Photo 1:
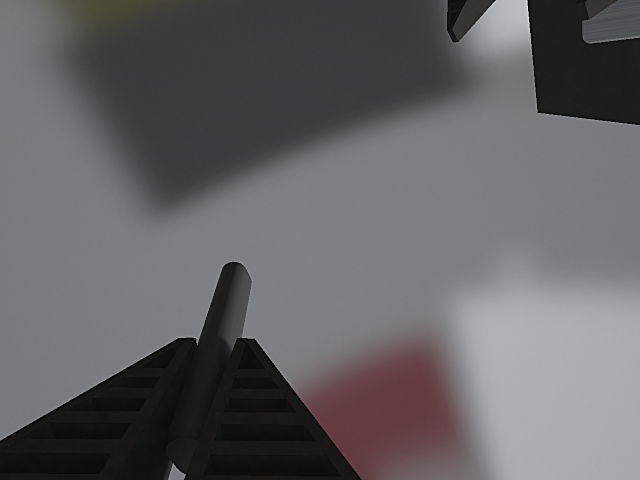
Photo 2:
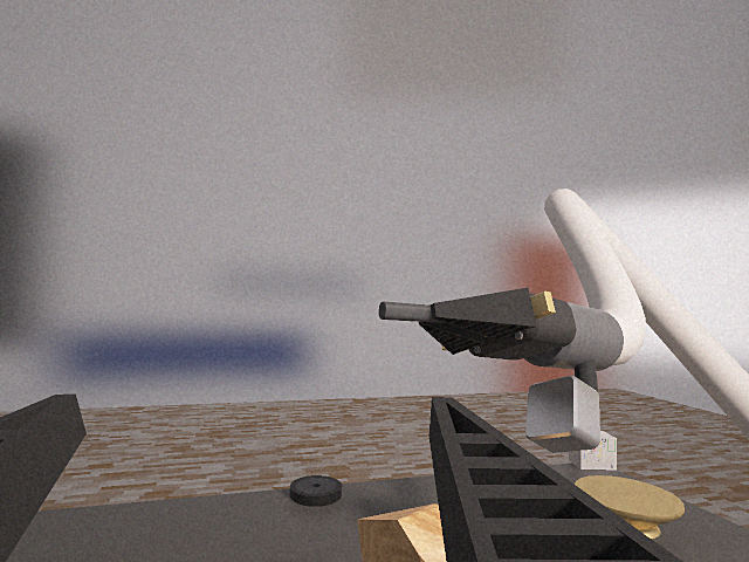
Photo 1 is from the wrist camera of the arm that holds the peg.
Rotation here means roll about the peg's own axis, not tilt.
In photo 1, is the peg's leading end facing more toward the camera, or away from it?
Away
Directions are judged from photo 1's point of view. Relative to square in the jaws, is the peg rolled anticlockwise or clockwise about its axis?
Anticlockwise
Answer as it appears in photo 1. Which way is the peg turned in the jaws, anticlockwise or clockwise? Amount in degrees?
Anticlockwise, 20.6°
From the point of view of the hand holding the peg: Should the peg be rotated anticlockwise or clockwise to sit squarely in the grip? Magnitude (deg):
Clockwise, 20.6°
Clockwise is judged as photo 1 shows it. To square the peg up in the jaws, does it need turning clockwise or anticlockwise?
Clockwise
